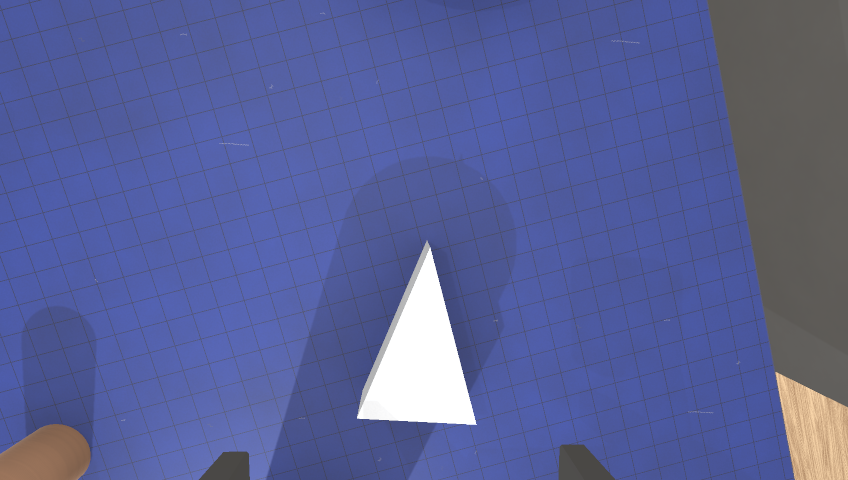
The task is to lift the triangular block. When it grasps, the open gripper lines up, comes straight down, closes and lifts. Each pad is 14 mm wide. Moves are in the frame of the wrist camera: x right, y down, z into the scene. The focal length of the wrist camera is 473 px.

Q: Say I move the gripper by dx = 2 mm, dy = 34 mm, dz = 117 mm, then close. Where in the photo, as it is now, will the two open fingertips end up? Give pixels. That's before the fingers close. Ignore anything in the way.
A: (338, 427) and (497, 424)

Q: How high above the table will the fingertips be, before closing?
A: 13 mm

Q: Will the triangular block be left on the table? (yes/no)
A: yes
